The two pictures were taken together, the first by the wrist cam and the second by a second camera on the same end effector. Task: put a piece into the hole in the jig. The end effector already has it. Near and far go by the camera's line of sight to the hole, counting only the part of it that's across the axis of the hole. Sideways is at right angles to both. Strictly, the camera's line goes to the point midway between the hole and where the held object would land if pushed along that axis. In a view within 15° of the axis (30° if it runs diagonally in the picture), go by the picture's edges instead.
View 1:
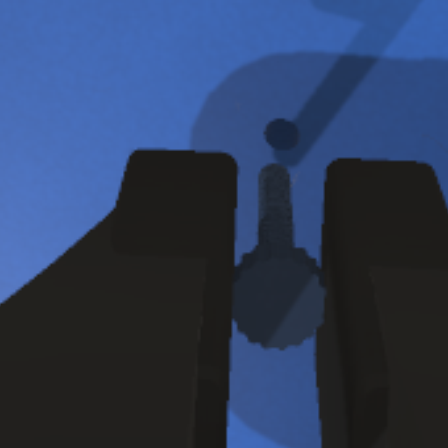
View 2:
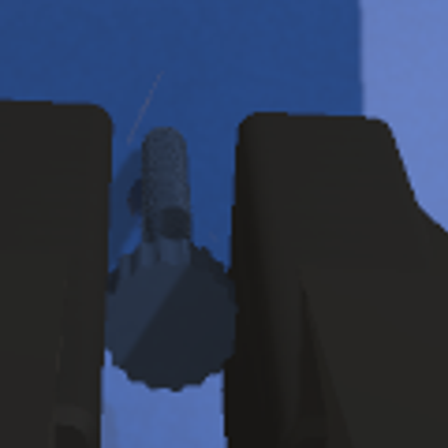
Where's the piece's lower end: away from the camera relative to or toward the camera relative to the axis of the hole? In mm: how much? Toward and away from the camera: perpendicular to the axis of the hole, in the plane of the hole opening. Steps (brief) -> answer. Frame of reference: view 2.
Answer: View 2: tip at (164, 146), hole at (152, 199)
View 1: tip at (273, 178), hole at (281, 134)
Let g be the gap along the axis, d the offset away from view 2's camera, and s the offset to the right in view 2
s ≈ 2.3 mm
In view 2 it looks -2.5 mm out along the axis: 0.32 g + 0.95 d - 0.03 s = -2.5
In view 1 it looks 3.9 mm out along the axis: 0.52 g - 0.65 d + 0.56 s = 3.9
Solving: g = 1.3 mm, d = -3.0 mm
=> toward, 3.0 mm
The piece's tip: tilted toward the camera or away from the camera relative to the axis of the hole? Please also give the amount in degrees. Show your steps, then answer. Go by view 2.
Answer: Tip at (164, 146)
20 mm back along its center line: (169, 308)
If it were straight, that would be at (224, 247)
The difference has a component of 25.0 px away from the camera
At about 18.77 px/mm, that's 25.0 / 18.77 = 1.3 mm
Its rear end leans asin(1.3 / 20) = 4° that way, so its tip points toward the camera
=> toward, 4°
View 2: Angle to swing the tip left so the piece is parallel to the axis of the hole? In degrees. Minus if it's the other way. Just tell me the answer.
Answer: 12
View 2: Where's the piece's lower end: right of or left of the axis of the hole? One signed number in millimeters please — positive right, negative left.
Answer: 2.3
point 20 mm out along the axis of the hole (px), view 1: (248, 274)
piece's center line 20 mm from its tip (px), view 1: (277, 290)
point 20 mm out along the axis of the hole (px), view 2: (210, 310)
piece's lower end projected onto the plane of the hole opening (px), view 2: (160, 141)
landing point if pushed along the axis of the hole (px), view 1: (275, 170)
